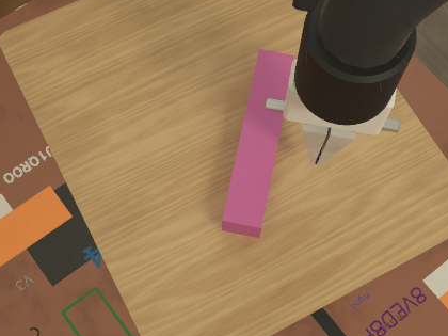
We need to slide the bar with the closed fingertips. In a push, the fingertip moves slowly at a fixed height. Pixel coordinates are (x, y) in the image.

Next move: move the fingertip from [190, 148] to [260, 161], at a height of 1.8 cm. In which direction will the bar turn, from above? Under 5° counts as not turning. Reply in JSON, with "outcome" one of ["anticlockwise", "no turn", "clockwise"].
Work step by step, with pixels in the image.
In the image, it goes mostly right.
The center of mass is at [259, 140].
The push's line passes below the center of mass.
Pushing right, below the center of mass, turns it counterclockwise.
Answer: {"outcome": "anticlockwise"}
